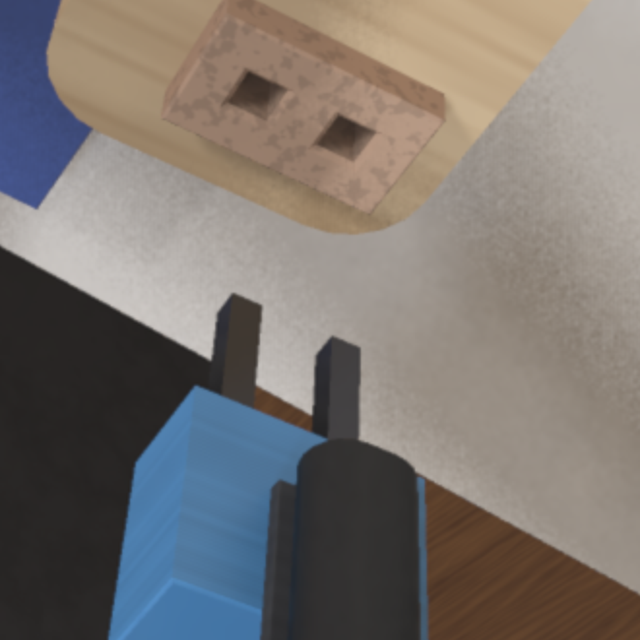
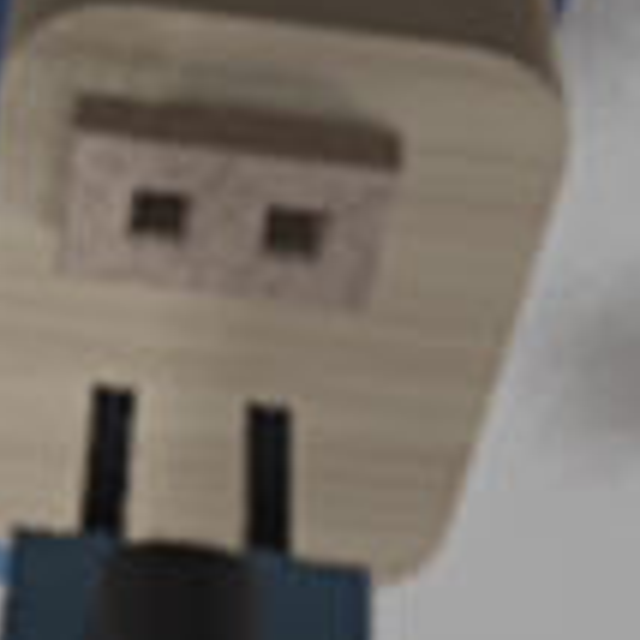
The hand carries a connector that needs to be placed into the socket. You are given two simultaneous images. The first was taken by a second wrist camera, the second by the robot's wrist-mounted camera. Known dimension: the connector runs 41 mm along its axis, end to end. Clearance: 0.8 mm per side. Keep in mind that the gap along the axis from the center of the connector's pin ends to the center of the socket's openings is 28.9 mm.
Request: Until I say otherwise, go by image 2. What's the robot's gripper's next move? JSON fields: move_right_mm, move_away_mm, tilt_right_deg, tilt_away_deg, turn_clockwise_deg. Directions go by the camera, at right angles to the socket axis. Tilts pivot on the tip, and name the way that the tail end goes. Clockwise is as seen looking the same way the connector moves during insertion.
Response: {"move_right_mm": 2.2, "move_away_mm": 5.6, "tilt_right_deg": 0, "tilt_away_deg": 0, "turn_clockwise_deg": 0}
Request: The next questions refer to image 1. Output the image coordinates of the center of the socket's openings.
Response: (302, 121)
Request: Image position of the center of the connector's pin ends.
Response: (289, 330)
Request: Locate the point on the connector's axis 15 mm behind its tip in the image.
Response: (282, 436)
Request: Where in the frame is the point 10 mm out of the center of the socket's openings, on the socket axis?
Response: (298, 175)
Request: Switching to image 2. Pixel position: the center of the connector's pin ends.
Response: (189, 410)
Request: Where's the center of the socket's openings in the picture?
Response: (224, 226)
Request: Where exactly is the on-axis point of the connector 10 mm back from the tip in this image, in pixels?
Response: (184, 506)
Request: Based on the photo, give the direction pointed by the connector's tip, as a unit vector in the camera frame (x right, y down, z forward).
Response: [0.06, -0.69, 0.73]
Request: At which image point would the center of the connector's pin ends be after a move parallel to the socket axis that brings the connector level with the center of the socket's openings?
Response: (201, 176)
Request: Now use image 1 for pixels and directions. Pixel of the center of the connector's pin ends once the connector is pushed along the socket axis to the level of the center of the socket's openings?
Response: (300, 161)
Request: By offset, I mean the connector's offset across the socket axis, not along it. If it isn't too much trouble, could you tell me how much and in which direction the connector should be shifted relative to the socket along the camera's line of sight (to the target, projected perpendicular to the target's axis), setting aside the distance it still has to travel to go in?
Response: 6.0 mm toward the camera
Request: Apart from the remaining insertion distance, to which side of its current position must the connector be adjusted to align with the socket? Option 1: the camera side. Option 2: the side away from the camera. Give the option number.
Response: 1
